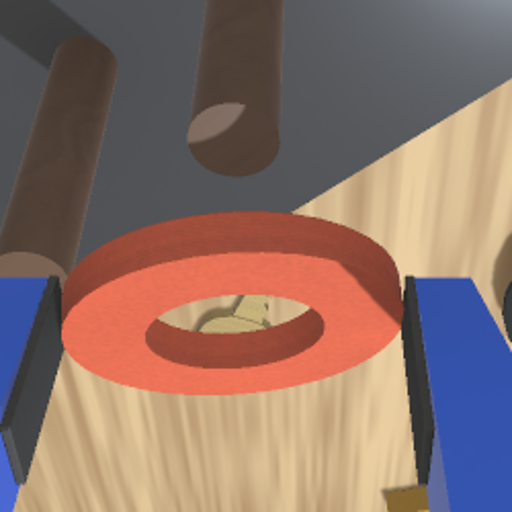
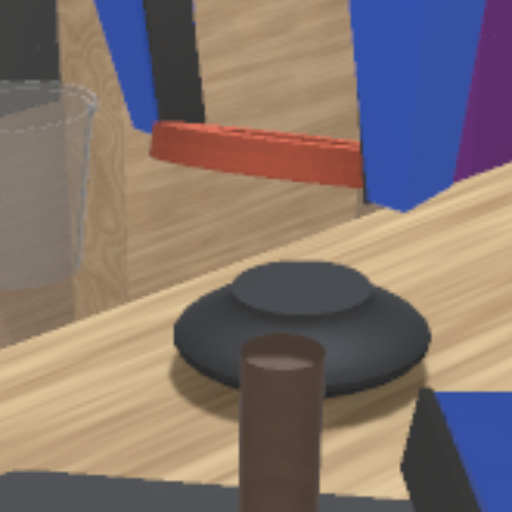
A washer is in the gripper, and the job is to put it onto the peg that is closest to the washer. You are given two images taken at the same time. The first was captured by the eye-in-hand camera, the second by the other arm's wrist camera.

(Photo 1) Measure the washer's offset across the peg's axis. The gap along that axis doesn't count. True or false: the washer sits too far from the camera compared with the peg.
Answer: True
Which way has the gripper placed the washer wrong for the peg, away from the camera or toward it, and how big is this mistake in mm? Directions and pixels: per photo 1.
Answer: Away from the camera, 1.0 mm.
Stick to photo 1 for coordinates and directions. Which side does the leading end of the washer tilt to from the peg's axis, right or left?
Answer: Left
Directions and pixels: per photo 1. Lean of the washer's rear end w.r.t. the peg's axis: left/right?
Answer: Right
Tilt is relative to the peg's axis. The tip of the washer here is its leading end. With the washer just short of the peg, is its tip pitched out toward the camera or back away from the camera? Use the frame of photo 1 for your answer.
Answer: Out toward the camera
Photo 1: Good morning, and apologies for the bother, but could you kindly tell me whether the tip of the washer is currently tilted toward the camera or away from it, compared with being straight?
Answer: Toward
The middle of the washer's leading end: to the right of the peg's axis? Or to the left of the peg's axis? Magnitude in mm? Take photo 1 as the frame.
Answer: Right, 1.5 mm
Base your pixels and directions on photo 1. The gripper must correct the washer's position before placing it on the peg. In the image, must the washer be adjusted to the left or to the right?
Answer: To the left
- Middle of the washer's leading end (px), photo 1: (233, 296)
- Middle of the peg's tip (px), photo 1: (233, 141)
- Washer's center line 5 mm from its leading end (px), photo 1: (235, 333)
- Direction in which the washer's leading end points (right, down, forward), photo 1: [-0.10, -0.90, 0.43]
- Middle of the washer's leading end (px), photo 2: (286, 172)
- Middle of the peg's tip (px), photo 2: (282, 351)
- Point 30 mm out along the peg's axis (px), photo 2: (287, 171)
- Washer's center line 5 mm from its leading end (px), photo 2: (291, 138)
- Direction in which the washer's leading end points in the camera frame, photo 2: [-0.11, 0.96, 0.26]
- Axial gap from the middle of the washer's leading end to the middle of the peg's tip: 29.2 mm
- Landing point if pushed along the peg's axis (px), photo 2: (281, 346)
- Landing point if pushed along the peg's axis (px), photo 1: (243, 147)
